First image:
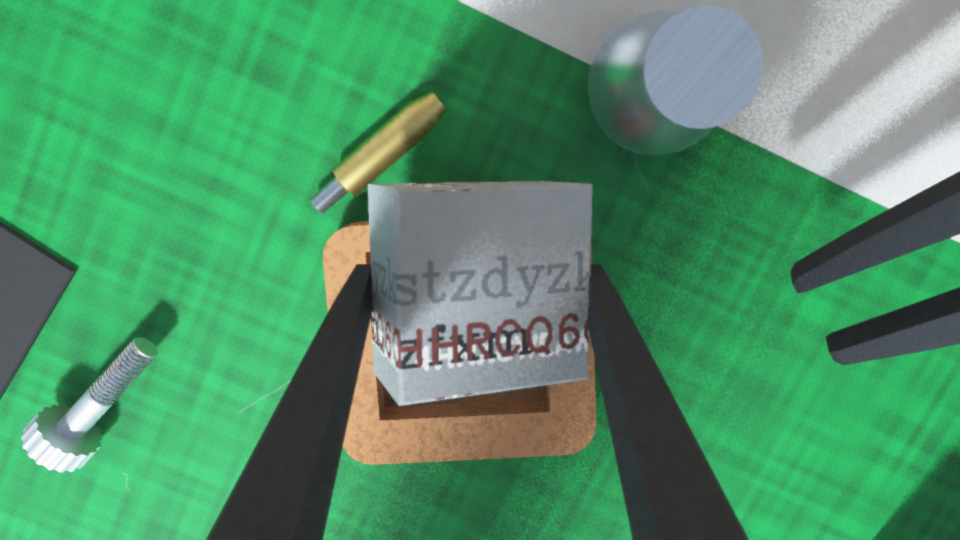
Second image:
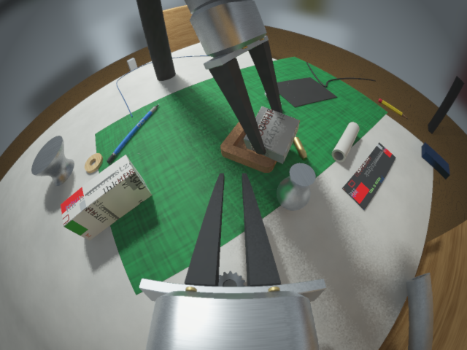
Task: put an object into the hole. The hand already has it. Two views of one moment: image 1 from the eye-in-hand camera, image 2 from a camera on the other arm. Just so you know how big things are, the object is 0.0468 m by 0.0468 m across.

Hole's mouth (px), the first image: (459,333)
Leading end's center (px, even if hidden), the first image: (459,273)
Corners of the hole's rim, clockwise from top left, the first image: (365,252), (544,242), (550,412), (379,420)
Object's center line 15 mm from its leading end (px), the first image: (480,283)
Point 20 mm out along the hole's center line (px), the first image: (457,356)
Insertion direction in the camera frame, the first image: [0.00, -0.18, 0.98]
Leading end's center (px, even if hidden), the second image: (272,139)
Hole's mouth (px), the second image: (258,139)
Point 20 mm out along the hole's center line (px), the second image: (259,127)
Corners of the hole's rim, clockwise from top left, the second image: (249,122), (282,133), (269,159), (232,145)
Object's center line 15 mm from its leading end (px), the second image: (272,133)
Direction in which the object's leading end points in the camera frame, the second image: [0.21, 0.25, 0.95]
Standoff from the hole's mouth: 8.8 mm
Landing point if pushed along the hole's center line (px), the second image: (271,144)
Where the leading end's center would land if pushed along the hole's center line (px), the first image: (460,267)
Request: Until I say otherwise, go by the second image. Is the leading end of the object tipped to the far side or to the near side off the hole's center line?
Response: Far side
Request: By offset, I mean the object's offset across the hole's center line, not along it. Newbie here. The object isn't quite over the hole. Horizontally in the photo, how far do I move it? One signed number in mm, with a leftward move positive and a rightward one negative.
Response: +17.5 mm
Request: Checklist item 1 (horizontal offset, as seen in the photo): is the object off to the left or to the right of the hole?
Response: Right
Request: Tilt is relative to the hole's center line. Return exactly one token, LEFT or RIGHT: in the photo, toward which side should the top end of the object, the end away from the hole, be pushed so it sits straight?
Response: RIGHT
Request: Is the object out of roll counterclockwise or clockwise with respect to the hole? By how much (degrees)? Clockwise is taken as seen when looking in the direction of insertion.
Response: Clockwise, 3.1°
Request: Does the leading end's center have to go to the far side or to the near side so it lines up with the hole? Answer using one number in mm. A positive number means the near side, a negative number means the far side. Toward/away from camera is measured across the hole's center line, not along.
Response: -6.4
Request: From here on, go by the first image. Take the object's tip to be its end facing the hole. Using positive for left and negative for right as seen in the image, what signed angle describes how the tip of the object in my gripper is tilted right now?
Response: 21.6°
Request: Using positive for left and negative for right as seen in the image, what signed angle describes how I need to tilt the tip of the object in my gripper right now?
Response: -21.6°
